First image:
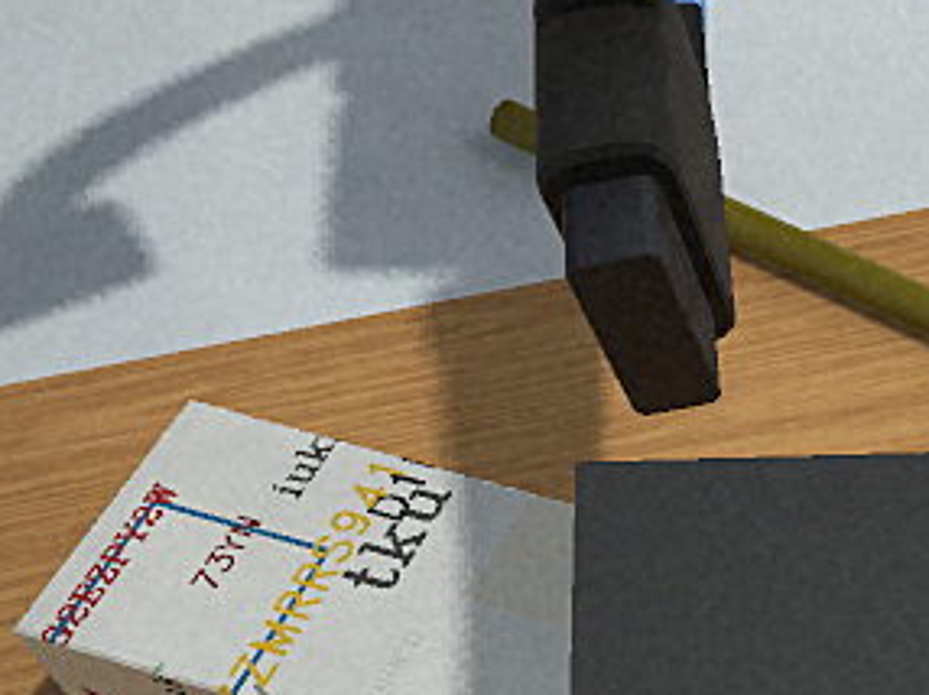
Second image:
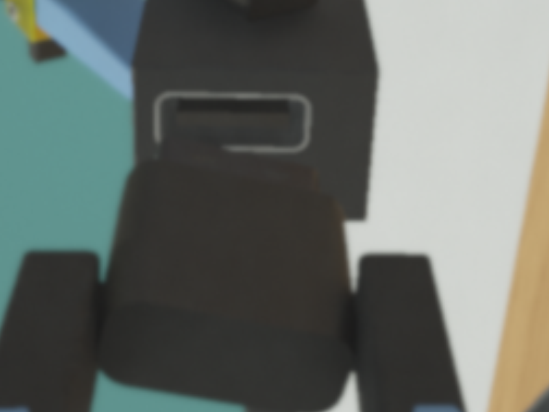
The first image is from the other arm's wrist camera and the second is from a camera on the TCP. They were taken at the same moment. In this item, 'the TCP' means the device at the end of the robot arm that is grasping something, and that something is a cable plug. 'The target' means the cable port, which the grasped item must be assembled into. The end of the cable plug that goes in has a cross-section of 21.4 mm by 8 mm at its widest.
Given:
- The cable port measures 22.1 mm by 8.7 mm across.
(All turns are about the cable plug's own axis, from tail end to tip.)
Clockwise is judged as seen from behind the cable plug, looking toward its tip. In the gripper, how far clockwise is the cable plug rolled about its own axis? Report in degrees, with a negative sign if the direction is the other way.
13
